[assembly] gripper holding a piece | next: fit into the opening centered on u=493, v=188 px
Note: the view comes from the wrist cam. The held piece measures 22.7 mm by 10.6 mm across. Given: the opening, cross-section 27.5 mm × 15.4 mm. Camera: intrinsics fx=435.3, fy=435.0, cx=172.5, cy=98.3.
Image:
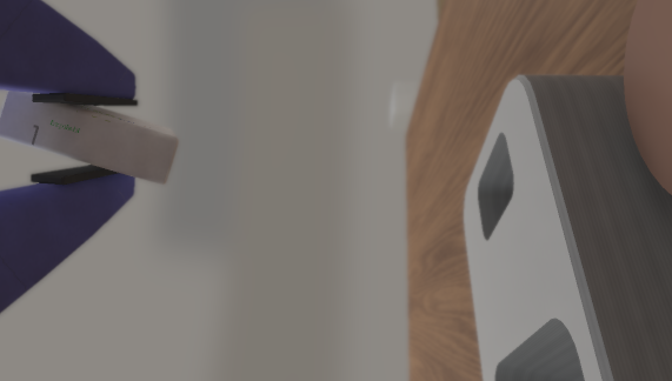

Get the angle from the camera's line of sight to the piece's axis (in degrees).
84°

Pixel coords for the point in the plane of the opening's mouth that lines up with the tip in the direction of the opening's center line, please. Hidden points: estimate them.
(535, 185)

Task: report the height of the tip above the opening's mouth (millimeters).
68 mm

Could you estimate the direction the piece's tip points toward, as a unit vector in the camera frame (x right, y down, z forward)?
[0.95, 0.29, 0.08]

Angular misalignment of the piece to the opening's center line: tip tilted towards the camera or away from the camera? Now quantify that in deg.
Away, 30°

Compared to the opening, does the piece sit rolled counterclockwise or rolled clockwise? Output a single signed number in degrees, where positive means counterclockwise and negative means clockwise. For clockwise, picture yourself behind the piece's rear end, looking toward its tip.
-36

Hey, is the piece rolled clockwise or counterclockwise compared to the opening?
Clockwise

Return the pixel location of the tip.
(169, 155)

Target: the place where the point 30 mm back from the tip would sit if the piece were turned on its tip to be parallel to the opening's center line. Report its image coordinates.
(64, 146)

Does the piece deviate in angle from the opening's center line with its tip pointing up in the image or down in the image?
Down

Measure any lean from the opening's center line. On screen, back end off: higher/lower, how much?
Higher, 12°

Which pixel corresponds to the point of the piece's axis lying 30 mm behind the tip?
(43, 117)

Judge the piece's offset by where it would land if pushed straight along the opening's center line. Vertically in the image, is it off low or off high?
High

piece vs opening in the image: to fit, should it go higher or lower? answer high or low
low

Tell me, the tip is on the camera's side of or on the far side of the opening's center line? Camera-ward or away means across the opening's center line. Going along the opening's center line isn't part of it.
Camera's side

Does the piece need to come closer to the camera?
No.

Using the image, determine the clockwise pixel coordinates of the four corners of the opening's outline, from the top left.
(503, 124), (516, 189), (484, 246), (476, 188)

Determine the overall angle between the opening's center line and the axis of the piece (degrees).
32°
